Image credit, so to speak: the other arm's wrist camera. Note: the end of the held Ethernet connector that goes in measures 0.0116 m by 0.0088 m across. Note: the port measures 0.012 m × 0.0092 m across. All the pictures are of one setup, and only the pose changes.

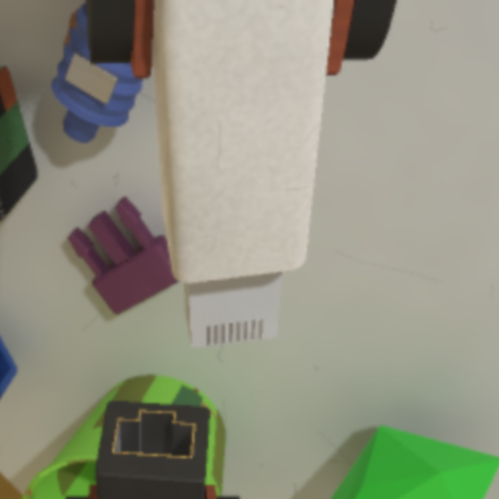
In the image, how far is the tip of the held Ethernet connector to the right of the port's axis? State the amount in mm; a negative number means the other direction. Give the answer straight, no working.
10.3
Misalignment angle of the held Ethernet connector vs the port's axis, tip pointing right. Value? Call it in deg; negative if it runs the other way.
4
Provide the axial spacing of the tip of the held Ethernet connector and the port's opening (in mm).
22.4 mm

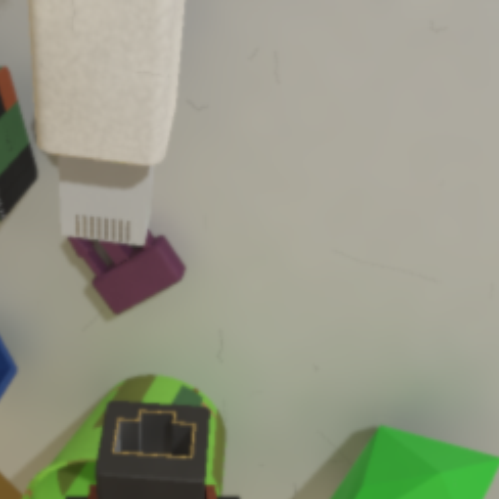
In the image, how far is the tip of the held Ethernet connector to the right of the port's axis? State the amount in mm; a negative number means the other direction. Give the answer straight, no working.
-6.6
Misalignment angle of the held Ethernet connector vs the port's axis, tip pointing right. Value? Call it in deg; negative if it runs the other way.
-3
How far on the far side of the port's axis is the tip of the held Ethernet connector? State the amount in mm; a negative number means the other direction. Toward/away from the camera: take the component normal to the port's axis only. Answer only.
12.9
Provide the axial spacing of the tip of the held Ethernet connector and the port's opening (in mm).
29.6 mm

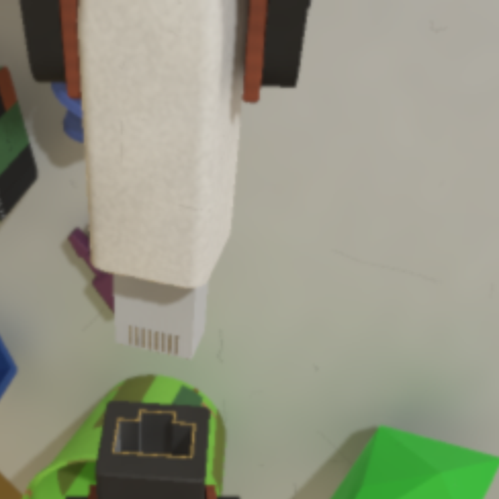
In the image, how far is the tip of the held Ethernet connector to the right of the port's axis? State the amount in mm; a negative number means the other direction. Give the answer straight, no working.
0.7
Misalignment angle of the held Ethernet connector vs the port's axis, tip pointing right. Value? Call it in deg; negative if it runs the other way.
0
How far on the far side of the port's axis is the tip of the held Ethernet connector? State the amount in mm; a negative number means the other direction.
5.2
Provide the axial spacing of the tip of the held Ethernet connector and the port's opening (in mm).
15.9 mm

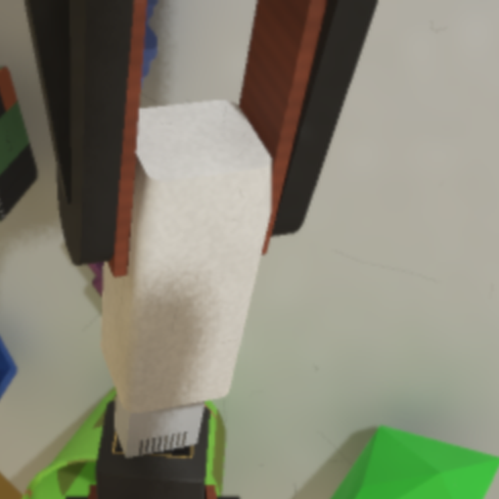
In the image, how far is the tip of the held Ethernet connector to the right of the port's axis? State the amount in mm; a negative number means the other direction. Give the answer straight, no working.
0.1
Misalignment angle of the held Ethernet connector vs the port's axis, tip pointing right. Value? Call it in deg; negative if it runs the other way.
-4
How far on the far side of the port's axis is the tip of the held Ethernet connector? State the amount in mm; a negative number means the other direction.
-0.1
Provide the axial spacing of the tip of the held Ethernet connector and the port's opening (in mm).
0.7 mm

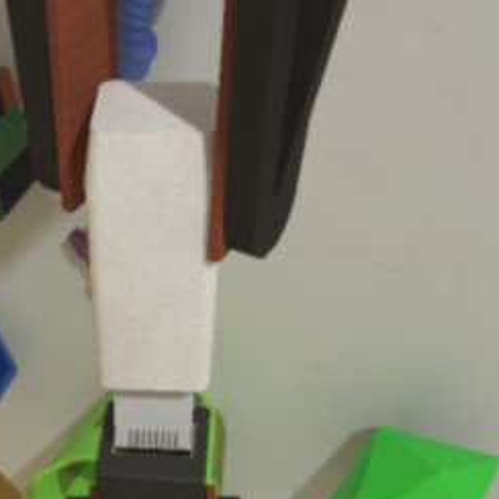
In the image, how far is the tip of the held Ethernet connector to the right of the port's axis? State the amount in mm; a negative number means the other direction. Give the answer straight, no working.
0.0
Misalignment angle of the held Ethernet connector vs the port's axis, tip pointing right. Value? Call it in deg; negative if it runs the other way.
0
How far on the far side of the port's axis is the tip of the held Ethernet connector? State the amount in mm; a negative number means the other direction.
0.0
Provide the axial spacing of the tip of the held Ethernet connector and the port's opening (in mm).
0.9 mm

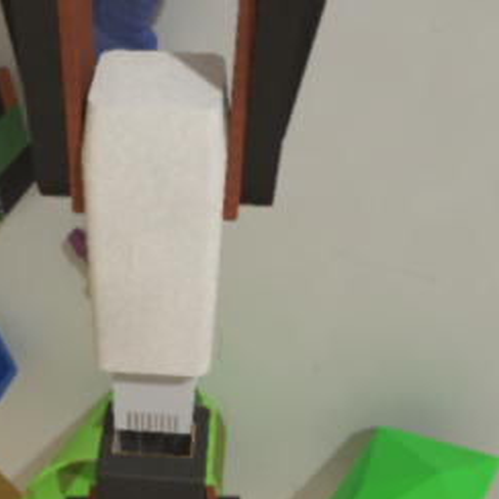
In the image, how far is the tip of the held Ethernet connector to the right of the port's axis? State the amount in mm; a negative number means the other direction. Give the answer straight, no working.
0.0
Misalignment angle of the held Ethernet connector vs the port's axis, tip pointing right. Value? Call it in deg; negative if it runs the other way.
0
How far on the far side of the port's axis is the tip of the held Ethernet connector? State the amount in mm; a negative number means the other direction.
0.0
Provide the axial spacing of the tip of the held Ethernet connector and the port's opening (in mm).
4.7 mm

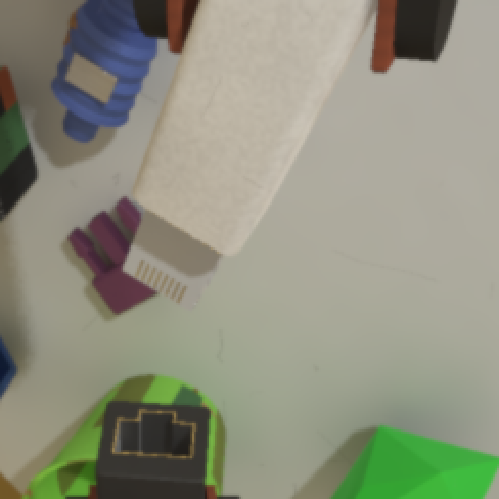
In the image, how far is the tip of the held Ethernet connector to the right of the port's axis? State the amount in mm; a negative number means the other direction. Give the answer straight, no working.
1.3
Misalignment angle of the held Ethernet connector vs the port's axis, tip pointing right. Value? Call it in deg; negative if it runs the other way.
-17
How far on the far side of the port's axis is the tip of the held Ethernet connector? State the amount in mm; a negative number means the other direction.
11.2
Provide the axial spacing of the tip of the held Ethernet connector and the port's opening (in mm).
22.0 mm

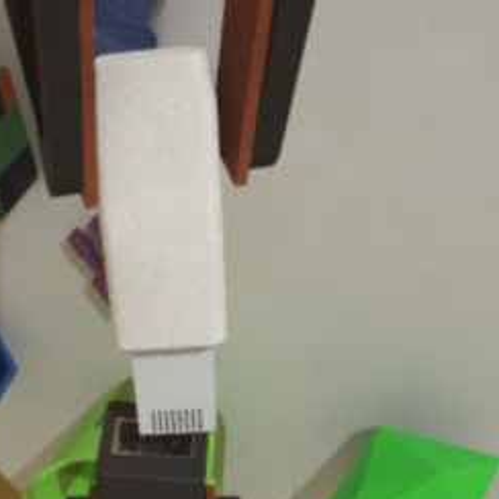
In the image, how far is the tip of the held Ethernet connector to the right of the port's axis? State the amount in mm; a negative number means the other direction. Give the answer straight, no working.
3.8
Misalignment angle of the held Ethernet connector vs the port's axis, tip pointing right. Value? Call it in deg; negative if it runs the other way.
6
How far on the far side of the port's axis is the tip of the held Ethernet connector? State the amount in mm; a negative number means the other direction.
0.0
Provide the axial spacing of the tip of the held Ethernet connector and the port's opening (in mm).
3.3 mm
